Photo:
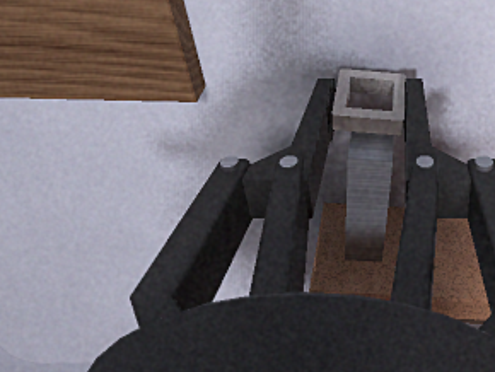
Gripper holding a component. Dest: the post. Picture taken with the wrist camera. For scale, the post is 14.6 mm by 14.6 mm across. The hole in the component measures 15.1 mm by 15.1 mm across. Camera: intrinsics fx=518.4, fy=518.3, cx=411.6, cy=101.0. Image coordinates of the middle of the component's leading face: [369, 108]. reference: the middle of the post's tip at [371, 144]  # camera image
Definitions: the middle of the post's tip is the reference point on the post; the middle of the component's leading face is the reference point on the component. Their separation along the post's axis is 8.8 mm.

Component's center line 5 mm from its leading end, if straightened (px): [370, 97]
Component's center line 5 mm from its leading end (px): [370, 98]
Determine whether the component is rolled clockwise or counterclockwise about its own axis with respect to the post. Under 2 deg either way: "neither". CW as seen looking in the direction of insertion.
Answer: neither
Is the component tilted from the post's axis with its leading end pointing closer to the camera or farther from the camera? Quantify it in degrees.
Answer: 5 deg farther
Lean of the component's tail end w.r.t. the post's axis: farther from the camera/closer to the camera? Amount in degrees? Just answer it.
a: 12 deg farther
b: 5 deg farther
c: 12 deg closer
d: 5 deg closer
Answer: d
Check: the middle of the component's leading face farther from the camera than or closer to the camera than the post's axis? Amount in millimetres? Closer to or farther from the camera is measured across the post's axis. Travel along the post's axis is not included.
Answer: 8.3 mm farther
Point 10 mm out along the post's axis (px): [373, 122]
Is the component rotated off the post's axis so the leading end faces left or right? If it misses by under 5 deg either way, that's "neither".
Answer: neither
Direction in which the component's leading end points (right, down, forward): [-0.10, 0.73, 0.68]
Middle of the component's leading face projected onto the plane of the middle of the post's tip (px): [368, 128]
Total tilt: 5 deg
